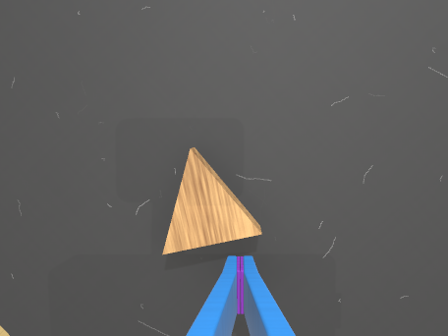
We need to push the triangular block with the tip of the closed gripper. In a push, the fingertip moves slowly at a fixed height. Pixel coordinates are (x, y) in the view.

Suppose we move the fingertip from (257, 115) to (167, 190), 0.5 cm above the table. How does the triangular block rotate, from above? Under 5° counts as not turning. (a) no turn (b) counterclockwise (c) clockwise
b
